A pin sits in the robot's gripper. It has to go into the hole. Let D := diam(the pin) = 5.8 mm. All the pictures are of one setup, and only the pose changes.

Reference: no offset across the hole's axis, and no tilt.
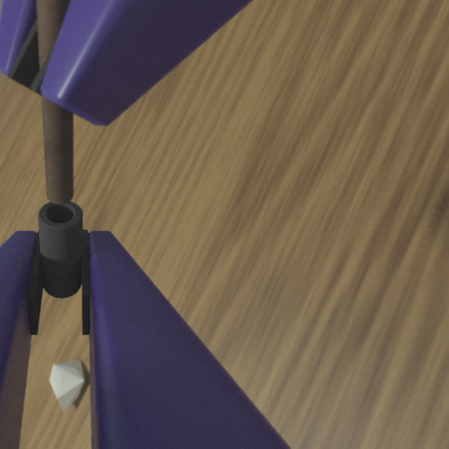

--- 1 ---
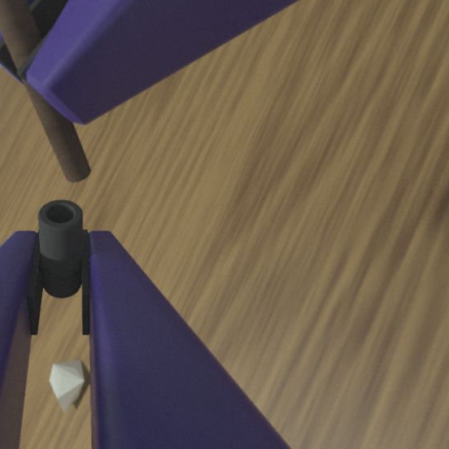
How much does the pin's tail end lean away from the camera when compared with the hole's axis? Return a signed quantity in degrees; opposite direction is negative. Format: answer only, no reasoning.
-4

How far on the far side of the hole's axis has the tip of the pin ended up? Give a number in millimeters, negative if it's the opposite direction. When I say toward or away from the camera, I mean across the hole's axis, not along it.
2.9

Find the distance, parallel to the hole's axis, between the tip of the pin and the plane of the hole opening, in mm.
8.5 mm

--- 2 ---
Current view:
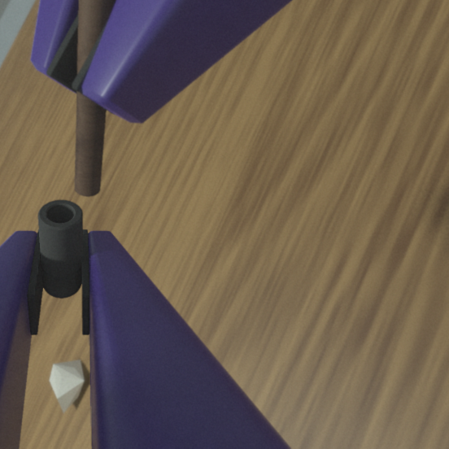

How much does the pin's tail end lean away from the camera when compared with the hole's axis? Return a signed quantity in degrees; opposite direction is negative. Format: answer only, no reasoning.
-2

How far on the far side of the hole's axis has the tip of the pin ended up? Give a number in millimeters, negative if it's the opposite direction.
2.9

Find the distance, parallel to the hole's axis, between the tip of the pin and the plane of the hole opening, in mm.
4.5 mm

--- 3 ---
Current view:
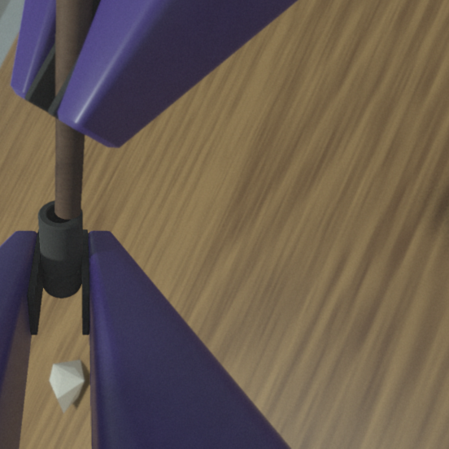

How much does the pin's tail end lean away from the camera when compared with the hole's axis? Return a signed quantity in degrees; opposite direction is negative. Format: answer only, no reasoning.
1

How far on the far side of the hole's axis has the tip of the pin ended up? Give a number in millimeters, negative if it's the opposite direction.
0.3

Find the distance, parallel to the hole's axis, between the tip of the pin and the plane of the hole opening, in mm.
0.3 mm

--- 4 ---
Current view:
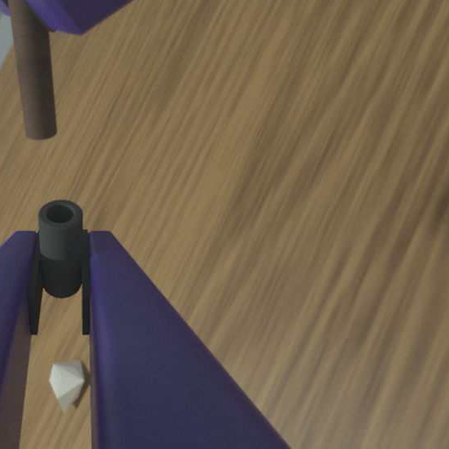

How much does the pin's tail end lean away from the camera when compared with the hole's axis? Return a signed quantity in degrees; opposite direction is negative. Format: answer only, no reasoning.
2

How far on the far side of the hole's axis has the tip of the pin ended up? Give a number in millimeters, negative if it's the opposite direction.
-1.9

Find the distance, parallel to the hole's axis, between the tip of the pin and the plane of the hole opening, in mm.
21.1 mm

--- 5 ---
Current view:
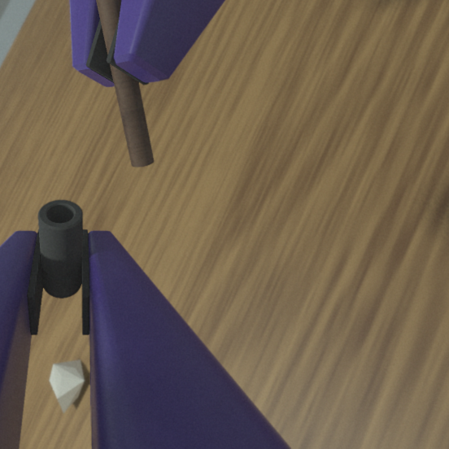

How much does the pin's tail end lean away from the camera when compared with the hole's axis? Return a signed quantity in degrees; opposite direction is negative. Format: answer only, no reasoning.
15

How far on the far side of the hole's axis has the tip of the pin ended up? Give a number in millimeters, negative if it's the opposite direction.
17.2

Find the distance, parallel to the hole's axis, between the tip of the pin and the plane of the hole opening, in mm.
3.2 mm

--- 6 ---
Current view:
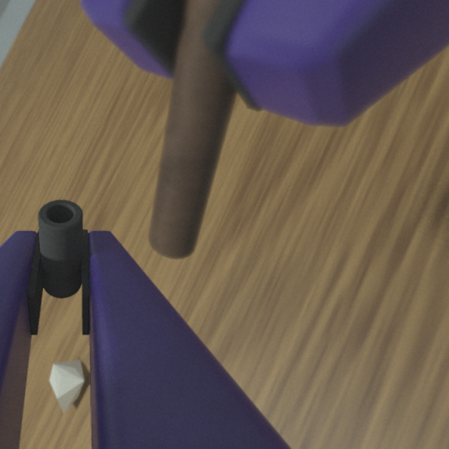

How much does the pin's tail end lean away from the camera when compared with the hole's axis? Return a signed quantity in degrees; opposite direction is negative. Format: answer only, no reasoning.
-2

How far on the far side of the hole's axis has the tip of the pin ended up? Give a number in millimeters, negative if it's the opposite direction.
-26.2

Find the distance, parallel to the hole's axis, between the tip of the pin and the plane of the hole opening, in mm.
19.5 mm
